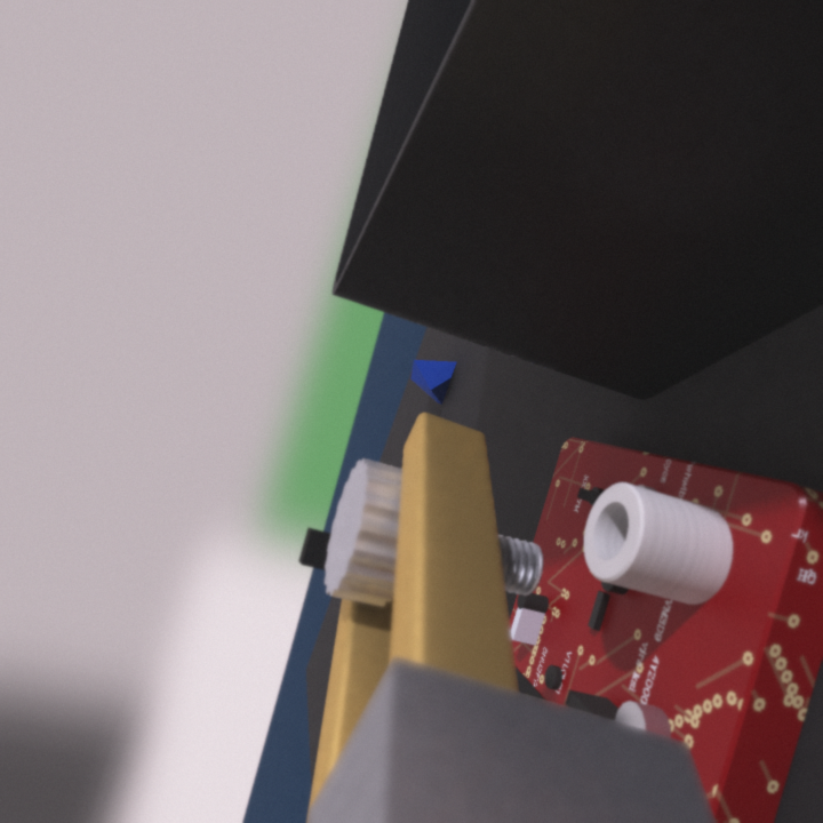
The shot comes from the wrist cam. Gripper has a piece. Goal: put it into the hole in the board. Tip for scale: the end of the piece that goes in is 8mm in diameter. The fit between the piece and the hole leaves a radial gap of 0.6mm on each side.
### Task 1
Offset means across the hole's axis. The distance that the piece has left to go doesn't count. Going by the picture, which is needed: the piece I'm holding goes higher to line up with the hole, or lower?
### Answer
higher

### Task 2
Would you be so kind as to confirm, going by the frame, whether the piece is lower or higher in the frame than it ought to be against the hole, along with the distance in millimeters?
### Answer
Lower, 8.8 mm
